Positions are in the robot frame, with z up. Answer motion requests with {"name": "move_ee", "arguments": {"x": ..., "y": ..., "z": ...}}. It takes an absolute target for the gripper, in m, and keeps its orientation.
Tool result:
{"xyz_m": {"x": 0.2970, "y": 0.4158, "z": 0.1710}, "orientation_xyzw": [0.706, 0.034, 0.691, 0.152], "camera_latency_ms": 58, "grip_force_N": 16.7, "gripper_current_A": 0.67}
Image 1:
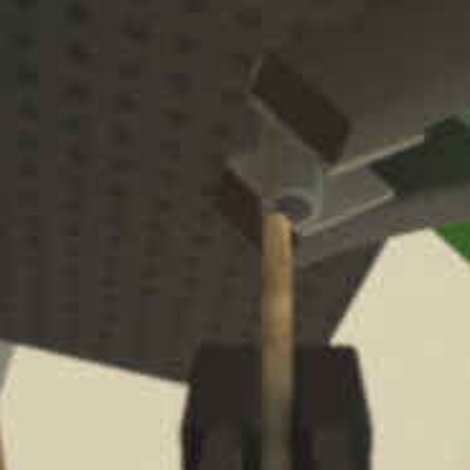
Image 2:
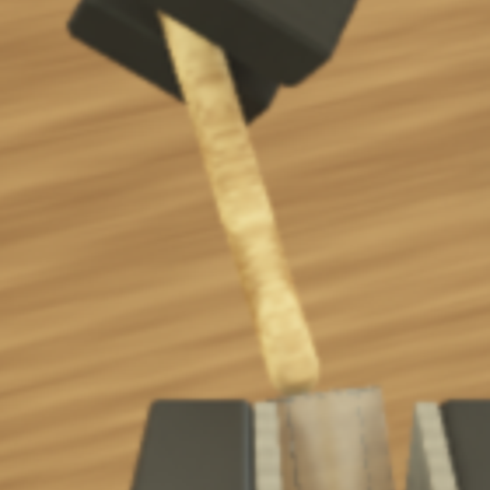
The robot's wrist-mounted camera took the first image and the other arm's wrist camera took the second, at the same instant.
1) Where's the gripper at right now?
{"x": 0.2970, "y": 0.4158, "z": 0.1710}
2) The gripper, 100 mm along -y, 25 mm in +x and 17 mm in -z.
{"name": "move_ee", "arguments": {"x": 0.3220, "y": 0.3158, "z": 0.1540}}
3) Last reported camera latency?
58 ms
